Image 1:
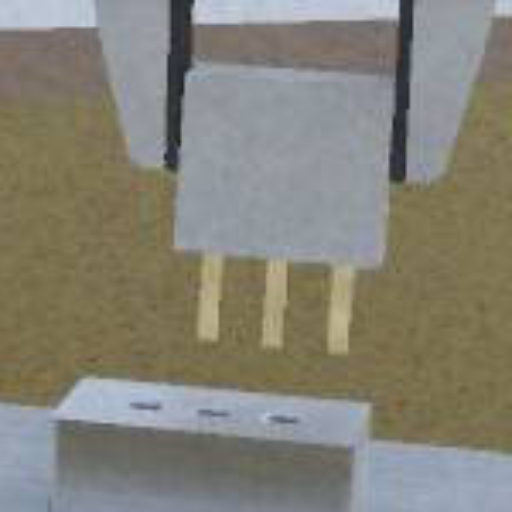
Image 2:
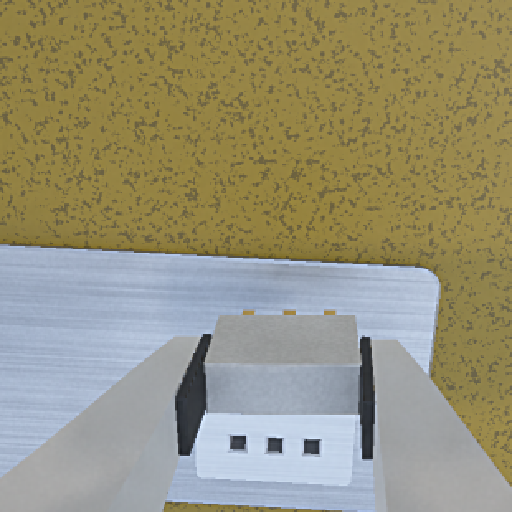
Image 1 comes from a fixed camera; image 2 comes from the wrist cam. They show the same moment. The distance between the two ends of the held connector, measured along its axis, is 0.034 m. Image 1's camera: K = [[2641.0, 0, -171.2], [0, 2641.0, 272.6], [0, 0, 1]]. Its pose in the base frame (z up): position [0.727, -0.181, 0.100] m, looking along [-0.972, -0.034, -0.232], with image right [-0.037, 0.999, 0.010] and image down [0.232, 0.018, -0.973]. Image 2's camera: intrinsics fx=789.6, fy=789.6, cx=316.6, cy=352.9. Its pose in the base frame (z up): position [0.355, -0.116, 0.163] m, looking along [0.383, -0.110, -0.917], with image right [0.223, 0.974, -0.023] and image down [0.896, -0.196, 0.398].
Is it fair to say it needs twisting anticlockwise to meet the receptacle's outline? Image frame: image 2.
No
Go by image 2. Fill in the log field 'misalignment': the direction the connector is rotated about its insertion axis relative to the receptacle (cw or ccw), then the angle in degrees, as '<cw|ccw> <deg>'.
ccw 2
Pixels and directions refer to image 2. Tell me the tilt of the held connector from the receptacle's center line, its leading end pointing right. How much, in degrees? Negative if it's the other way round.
-1
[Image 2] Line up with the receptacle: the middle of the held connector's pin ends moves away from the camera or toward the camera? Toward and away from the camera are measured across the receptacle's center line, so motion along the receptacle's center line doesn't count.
away
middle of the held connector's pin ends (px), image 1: [272, 344]
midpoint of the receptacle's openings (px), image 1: [212, 410]
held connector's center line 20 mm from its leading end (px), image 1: [284, 186]
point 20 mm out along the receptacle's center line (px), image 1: [220, 239]
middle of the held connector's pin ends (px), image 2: [289, 315]
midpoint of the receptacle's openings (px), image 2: [274, 446]
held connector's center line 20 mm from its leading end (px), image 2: [286, 355]
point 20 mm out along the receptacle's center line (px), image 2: [266, 498]
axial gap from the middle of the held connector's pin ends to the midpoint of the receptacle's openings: 0 mm
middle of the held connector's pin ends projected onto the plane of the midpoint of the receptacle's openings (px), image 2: [289, 314]
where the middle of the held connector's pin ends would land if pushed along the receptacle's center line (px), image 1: [272, 347]
